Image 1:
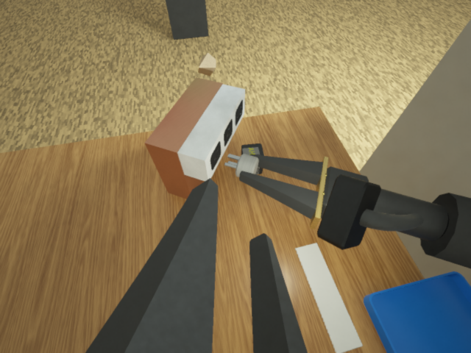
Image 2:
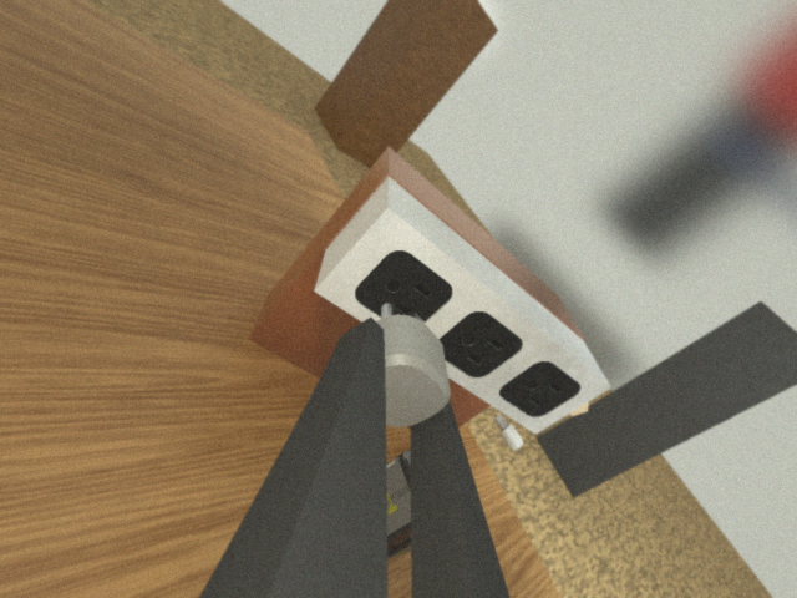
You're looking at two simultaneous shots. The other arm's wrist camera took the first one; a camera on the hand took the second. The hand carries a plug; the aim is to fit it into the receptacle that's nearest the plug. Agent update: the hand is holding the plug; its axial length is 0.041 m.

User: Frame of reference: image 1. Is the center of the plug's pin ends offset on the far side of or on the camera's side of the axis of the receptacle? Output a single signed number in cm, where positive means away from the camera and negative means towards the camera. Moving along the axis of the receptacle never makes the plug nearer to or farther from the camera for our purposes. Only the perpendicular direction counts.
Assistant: +0.05
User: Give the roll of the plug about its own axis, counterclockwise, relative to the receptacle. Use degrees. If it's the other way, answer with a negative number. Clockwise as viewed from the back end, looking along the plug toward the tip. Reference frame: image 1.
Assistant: -12
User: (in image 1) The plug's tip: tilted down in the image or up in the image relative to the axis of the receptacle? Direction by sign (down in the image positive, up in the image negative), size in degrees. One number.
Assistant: +1
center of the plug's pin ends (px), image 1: [226, 161]
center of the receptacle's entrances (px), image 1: [216, 155]
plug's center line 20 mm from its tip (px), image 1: [240, 165]
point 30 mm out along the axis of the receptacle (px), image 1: [236, 162]
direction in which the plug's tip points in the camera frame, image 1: [-0.94, -0.28, 0.20]
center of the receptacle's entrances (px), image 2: [403, 294]
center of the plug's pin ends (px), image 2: [397, 317]
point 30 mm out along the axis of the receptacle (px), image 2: [406, 340]
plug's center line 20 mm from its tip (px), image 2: [398, 351]
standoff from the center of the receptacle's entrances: 1.61 cm
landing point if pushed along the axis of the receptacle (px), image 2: [396, 294]
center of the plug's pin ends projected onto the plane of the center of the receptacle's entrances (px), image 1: [215, 158]
